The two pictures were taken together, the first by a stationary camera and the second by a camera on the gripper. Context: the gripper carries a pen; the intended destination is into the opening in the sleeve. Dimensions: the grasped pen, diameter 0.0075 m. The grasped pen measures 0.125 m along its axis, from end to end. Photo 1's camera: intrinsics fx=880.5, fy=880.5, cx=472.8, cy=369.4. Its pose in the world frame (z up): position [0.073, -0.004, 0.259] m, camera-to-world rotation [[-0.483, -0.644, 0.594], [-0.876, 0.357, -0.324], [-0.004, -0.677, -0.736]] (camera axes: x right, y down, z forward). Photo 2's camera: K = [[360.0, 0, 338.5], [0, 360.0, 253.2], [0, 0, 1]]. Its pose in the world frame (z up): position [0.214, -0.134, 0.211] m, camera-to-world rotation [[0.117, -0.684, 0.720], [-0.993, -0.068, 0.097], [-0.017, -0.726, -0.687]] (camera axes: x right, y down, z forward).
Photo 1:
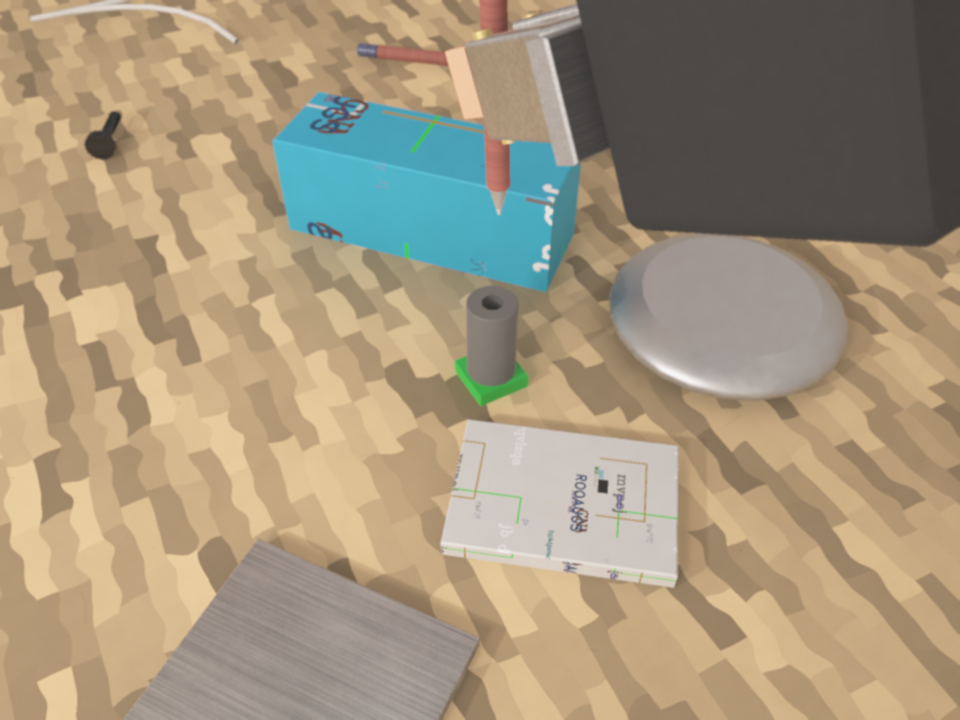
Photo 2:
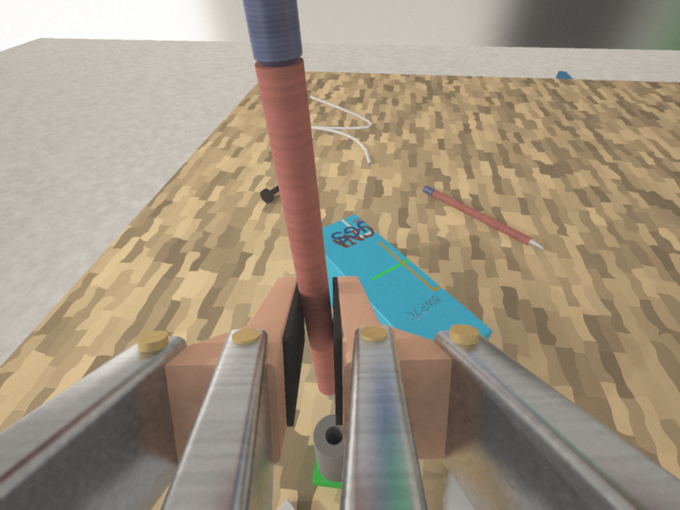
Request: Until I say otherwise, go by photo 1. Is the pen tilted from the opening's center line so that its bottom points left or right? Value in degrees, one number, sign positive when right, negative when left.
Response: 2.3

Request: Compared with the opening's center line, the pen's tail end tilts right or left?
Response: Left

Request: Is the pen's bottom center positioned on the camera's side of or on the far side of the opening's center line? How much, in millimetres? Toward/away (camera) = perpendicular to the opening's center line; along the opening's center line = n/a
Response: 2.2 mm to the camera's side

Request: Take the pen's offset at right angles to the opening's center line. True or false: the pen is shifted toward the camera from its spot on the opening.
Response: True

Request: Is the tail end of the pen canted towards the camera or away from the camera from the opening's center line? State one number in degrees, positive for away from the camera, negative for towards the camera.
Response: -0.7

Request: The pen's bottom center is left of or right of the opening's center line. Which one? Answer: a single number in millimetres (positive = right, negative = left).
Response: 1.7

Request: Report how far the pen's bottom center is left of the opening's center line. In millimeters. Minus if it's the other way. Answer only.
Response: -1.7
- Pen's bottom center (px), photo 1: (499, 214)
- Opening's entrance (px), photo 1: (492, 302)
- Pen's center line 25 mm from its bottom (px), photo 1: (497, 148)
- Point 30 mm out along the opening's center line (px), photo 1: (493, 237)
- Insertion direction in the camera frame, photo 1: [0.00, 0.68, 0.74]
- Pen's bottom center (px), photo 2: (331, 400)
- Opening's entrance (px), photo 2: (334, 435)
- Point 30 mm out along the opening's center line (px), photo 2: (332, 406)
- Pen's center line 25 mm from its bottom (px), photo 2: (325, 364)
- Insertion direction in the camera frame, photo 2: [0.02, 0.73, 0.69]
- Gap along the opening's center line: 41.1 mm
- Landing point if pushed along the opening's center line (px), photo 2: (334, 441)
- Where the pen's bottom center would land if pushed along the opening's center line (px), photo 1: (497, 306)

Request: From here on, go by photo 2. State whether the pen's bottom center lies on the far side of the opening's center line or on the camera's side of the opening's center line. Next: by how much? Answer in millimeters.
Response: 2.8 mm to the camera's side

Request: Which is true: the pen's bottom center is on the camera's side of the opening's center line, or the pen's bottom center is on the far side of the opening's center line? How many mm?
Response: 2.8 mm to the camera's side
